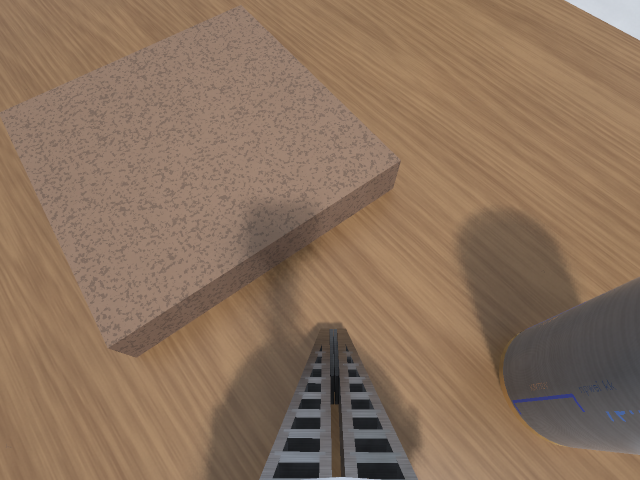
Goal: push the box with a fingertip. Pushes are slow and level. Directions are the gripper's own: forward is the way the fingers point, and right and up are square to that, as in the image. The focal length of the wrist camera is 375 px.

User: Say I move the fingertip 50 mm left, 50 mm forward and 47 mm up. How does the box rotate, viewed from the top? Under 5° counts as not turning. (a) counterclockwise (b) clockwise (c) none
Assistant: c

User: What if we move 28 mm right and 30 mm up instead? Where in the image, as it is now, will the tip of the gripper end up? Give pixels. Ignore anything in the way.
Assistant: [395, 286]
